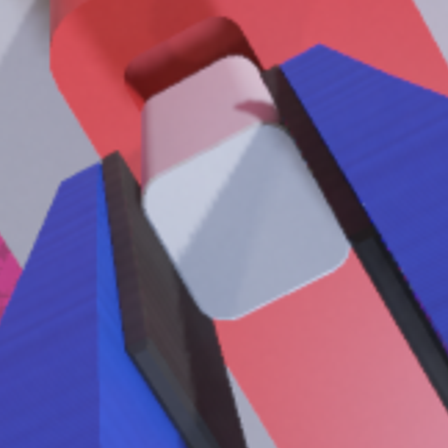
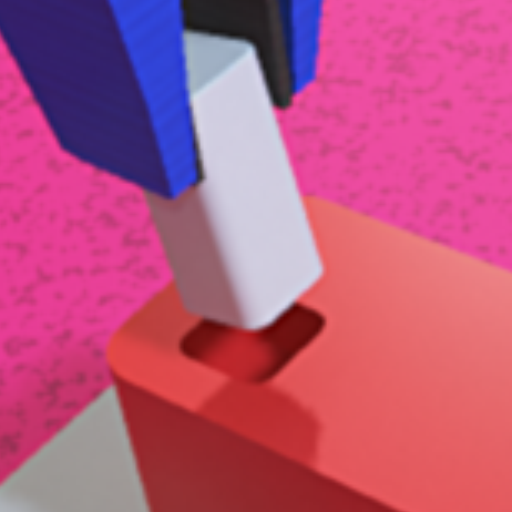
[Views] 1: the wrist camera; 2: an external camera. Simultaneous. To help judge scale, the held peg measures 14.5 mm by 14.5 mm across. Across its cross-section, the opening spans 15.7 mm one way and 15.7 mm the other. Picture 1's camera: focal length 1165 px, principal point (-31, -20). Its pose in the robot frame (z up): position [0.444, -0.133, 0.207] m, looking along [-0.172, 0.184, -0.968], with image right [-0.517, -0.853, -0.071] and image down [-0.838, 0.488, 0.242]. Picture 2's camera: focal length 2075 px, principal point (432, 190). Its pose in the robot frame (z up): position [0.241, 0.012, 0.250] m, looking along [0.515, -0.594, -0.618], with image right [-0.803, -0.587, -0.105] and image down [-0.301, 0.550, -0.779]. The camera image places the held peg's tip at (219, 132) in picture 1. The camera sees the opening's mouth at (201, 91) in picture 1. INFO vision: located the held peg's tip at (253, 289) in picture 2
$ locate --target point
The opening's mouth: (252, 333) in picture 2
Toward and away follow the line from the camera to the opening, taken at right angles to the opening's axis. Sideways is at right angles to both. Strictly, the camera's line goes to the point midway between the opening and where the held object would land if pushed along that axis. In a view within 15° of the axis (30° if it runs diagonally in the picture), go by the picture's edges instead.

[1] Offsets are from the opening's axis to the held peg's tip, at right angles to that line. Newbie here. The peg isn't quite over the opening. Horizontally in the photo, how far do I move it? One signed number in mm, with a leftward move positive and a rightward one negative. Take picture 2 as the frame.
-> +1 mm
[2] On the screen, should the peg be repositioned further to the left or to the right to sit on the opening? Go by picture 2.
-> It should be repositioned further to the left.
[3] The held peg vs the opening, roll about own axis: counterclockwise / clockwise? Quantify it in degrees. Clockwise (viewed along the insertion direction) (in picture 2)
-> 0 degrees
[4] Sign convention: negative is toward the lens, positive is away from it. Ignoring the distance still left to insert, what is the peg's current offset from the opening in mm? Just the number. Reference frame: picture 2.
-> -2
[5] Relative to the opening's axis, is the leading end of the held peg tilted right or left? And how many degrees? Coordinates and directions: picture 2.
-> right, 6 degrees
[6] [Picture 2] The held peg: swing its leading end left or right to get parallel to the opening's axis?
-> left
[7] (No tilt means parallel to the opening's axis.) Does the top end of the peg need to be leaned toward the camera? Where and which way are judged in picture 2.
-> Yes
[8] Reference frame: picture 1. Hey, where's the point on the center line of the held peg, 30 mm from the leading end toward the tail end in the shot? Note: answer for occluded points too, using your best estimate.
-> (241, 211)
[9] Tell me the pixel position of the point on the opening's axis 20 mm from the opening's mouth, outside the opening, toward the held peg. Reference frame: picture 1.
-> (225, 155)
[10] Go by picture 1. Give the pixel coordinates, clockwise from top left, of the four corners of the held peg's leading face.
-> (131, 108), (243, 46), (307, 157), (194, 216)
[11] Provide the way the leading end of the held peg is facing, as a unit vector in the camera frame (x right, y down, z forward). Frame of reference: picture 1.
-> [0.14, -0.11, 0.98]
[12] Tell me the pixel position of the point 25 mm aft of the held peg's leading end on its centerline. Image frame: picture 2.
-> (198, 125)
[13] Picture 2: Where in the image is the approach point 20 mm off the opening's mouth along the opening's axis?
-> (227, 215)
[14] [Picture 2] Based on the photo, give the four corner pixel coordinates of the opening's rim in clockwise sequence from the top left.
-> (168, 349), (245, 280), (336, 318), (260, 391)
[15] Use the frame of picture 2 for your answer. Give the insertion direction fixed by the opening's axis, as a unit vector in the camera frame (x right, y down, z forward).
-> [0.10, 0.78, 0.62]
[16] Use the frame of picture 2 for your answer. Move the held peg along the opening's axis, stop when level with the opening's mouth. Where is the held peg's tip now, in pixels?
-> (264, 339)
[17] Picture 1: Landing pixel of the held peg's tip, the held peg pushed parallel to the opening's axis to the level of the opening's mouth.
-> (209, 106)
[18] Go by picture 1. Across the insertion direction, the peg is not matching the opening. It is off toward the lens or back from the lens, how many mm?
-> Back from the lens, 2 mm.
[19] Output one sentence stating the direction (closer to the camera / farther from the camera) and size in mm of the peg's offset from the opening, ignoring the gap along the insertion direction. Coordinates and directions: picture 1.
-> The peg is 2 mm farther from the camera.
